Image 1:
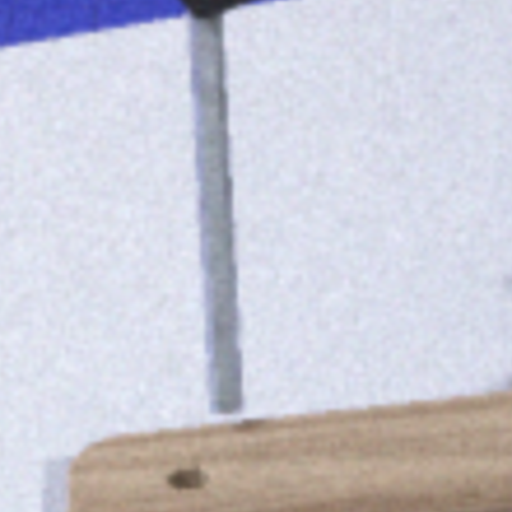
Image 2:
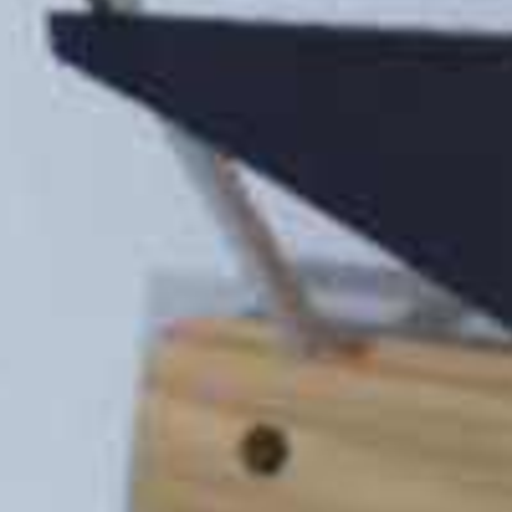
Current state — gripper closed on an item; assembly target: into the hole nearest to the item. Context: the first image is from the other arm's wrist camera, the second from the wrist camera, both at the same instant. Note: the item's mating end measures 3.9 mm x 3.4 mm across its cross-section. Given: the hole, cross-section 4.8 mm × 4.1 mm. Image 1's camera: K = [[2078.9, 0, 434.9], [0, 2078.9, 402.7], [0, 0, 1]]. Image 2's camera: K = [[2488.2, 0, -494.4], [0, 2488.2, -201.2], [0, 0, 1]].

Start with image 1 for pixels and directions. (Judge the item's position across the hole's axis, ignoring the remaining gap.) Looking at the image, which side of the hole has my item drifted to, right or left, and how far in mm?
Right, 5 mm
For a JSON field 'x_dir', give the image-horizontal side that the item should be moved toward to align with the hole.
left
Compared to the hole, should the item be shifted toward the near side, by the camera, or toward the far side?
Toward the near side, 9 mm.
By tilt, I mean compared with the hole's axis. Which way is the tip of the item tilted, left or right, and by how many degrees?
Left, 4.2 degrees
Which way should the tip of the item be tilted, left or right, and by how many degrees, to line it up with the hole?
Right, 4.2 degrees
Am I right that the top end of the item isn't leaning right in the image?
No
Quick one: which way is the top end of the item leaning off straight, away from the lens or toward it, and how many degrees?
Away from the lens, 28.8°
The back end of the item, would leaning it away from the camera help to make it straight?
No
